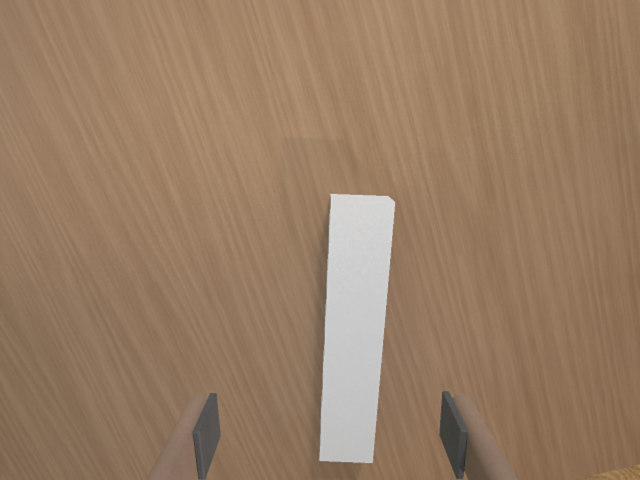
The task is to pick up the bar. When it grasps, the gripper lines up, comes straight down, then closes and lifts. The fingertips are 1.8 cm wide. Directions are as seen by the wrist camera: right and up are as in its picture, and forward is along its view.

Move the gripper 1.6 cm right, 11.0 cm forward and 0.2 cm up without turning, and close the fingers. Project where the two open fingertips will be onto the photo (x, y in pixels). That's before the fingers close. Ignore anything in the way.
(289, 333) and (411, 332)

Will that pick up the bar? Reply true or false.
true

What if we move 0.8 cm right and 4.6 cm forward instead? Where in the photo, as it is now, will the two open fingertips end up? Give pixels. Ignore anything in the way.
(261, 369) and (426, 368)

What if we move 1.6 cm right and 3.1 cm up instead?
(264, 327) and (486, 325)

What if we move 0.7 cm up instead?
(219, 394) and (440, 392)

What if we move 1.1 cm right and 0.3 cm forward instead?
(251, 410) and (468, 409)
